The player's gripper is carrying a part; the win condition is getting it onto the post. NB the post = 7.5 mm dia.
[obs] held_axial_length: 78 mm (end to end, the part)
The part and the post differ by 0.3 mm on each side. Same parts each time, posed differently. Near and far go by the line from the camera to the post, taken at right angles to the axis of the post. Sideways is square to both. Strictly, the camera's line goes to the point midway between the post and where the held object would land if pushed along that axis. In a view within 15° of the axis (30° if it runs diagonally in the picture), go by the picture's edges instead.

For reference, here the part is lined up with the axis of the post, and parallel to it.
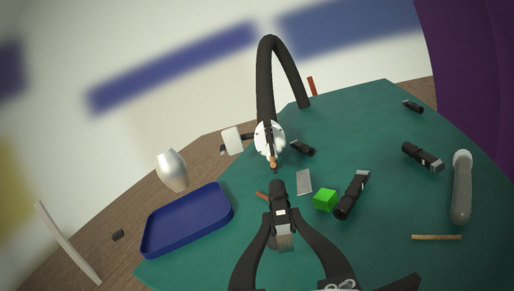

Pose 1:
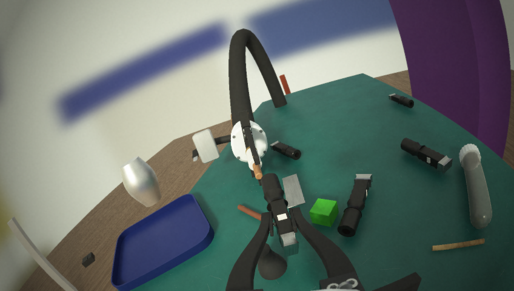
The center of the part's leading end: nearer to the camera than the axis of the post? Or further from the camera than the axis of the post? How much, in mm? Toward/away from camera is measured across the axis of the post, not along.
further, 4.8 mm

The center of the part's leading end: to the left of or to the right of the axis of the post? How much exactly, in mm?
right, 8.4 mm

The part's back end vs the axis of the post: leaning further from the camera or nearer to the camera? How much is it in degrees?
further, 14°
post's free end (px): x=259, y=176
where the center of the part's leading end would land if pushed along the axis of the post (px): x=268, y=177

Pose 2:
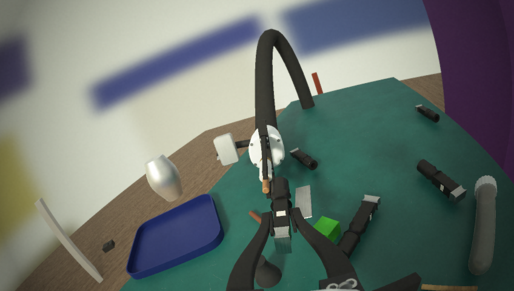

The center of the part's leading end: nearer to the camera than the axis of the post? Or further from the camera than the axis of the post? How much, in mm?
nearer, 8.1 mm

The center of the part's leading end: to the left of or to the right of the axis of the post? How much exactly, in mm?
right, 14.9 mm

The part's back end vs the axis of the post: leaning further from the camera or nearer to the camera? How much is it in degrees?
further, 2°
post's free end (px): x=266, y=191
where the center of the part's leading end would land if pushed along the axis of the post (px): x=280, y=183

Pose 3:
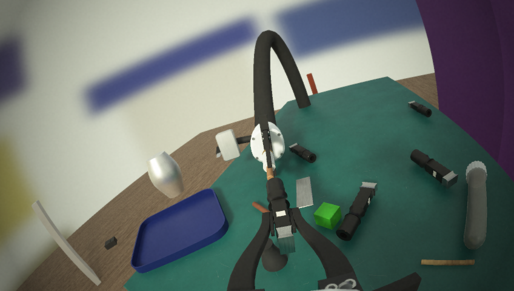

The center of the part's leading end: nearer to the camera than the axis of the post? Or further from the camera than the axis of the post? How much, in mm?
nearer, 3.5 mm

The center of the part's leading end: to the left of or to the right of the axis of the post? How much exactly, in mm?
right, 3.4 mm

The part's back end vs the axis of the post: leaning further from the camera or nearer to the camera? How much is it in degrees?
further, 2°
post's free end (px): x=270, y=178
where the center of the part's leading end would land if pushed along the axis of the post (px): x=273, y=175

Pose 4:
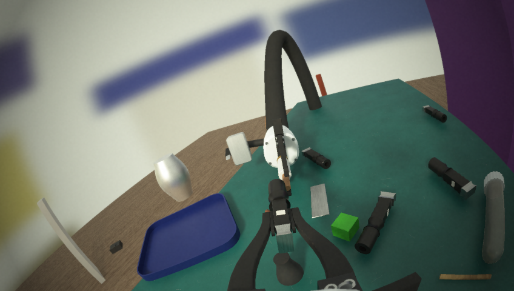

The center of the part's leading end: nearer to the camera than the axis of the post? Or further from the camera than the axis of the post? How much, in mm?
nearer, 6.0 mm

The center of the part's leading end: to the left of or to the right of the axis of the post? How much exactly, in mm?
left, 10.6 mm

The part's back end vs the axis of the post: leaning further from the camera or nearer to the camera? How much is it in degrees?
nearer, 1°
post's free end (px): x=287, y=188
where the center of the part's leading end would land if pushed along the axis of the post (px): x=276, y=185

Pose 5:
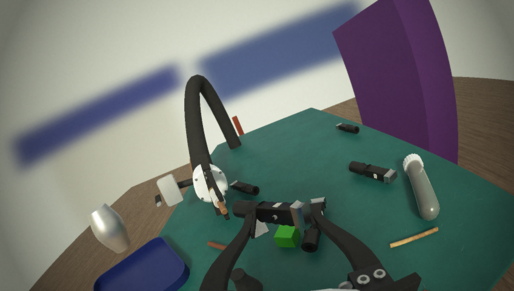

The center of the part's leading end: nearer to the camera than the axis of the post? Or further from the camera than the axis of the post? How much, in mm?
nearer, 7.7 mm

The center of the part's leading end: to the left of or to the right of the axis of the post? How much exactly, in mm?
right, 14.7 mm

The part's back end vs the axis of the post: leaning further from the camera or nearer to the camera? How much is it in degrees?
nearer, 3°
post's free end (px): x=224, y=211
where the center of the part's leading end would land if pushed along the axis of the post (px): x=232, y=200

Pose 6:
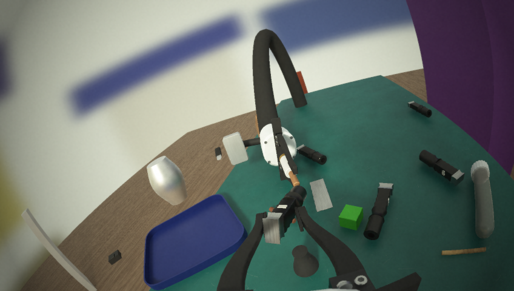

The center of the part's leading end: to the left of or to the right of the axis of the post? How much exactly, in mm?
left, 2.0 mm

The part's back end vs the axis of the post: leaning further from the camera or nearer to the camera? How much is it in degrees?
nearer, 26°
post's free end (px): x=296, y=185
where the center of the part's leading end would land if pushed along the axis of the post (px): x=295, y=185

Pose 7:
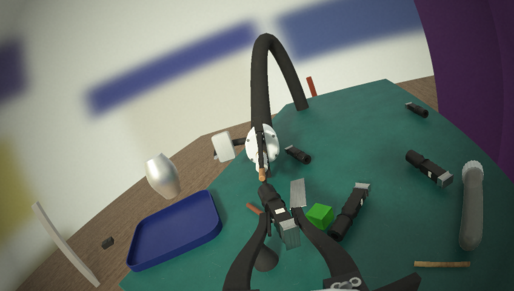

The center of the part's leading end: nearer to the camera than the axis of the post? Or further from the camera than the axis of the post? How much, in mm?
further, 2.8 mm

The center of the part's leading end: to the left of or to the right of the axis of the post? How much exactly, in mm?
right, 3.4 mm

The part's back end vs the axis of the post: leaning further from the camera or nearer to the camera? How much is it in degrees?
nearer, 6°
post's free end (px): x=262, y=178
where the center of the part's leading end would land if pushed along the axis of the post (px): x=265, y=181
